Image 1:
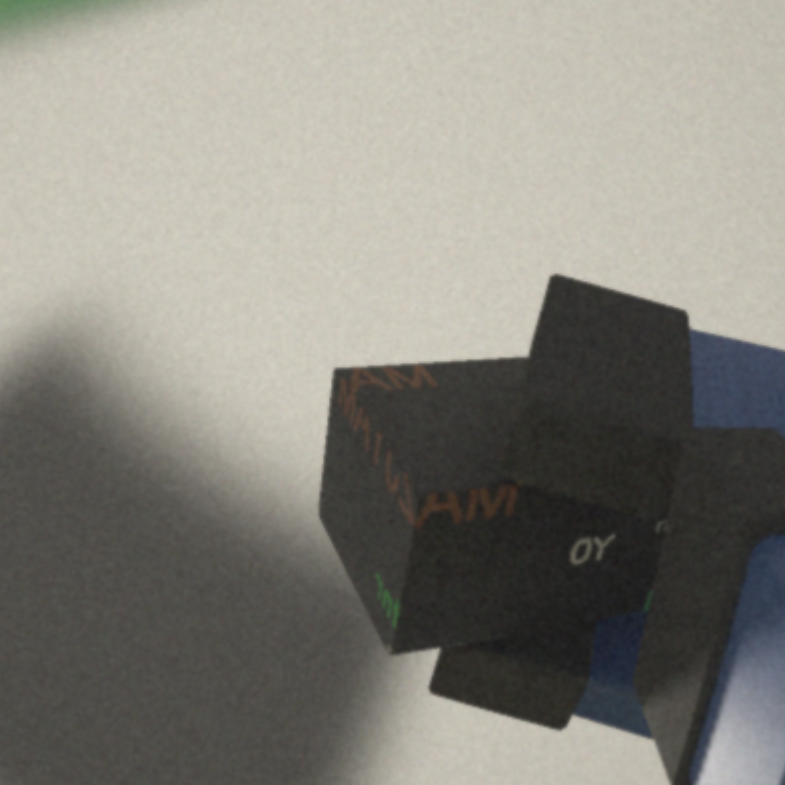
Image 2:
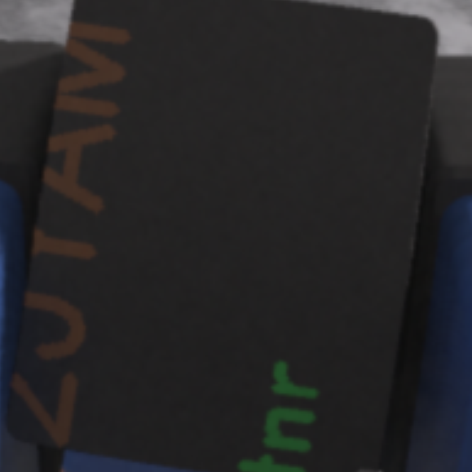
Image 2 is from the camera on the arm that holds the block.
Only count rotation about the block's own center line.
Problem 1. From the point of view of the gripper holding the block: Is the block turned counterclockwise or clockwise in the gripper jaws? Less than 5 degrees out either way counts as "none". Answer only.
clockwise

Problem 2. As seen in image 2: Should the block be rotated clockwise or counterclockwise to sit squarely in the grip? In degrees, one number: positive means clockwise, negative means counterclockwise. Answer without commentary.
-6

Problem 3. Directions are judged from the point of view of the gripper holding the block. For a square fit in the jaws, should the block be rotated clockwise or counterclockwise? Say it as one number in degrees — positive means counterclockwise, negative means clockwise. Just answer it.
+6

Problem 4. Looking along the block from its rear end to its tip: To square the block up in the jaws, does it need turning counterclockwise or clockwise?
counterclockwise
